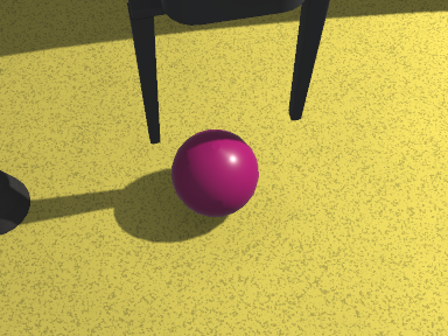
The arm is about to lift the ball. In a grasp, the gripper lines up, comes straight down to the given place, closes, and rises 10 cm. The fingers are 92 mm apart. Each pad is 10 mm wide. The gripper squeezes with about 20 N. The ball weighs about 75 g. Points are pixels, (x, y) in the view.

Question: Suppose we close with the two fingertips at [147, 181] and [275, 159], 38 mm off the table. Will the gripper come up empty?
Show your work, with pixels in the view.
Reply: Way in: clear.
The fingers overlap it by 24 mm from their tips.
Width at the pads: 59 mm
Once gripped, the pads press on it about 10° from head-on.
Weight: about 75 g
Center of mass: [215, 173], 3 mm horizontally from the middle of where it's gripped
The pads can hold that.
Answer: No
